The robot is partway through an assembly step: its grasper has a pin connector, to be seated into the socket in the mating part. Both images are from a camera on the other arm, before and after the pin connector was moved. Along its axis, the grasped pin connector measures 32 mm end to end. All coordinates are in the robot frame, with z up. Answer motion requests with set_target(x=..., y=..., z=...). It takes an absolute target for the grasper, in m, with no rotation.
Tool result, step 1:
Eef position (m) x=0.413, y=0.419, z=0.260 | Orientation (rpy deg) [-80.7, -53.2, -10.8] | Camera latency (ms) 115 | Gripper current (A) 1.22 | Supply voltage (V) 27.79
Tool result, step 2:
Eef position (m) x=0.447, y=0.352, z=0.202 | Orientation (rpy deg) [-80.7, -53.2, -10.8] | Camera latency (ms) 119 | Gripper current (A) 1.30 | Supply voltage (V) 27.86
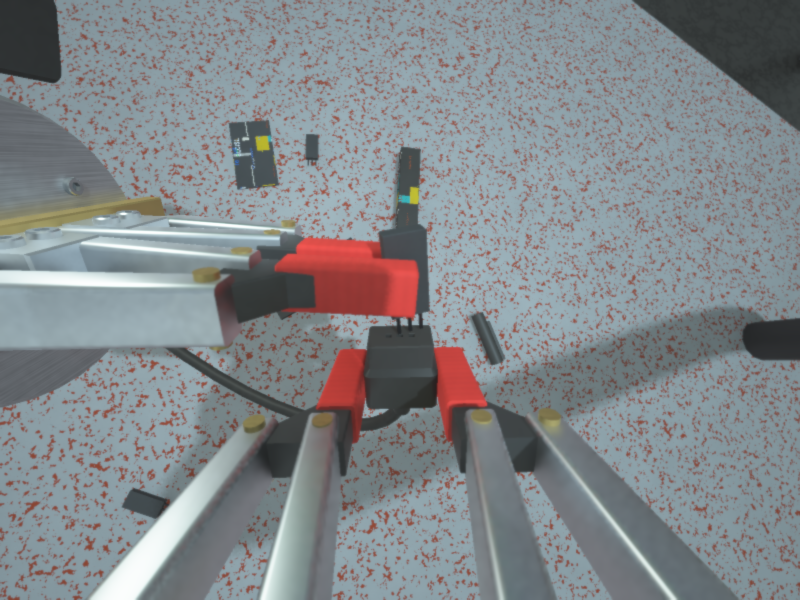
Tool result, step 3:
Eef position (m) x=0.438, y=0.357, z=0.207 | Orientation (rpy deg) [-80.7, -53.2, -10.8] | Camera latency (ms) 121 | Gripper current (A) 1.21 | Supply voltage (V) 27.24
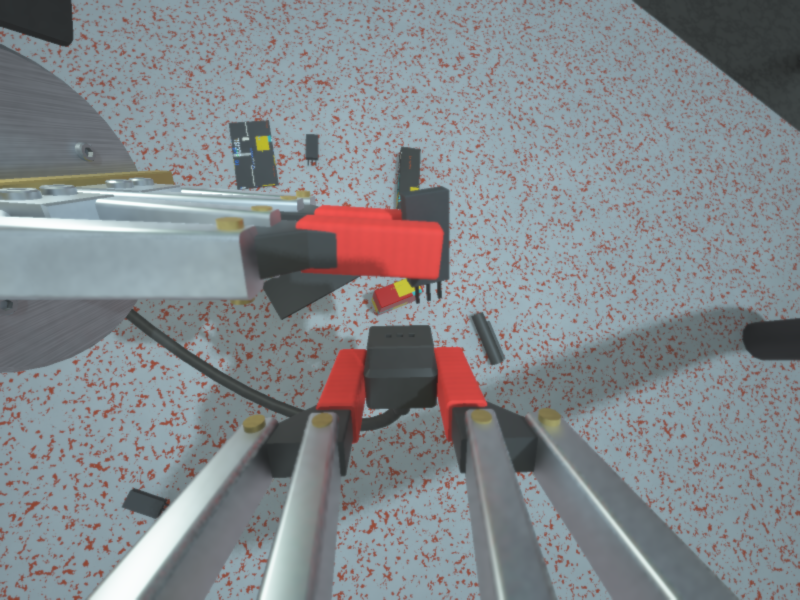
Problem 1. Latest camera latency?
121 ms
